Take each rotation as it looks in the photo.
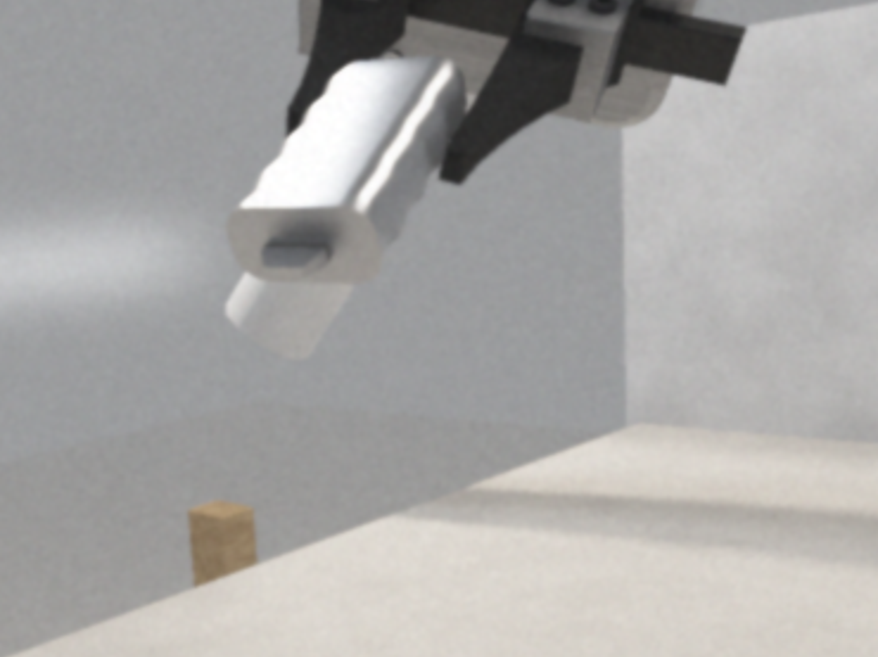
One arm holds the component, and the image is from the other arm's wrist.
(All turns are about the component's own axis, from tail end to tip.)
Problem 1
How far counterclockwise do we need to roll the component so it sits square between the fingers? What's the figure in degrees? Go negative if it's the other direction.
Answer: -17
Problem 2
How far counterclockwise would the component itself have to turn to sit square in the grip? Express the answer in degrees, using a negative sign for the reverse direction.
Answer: -17
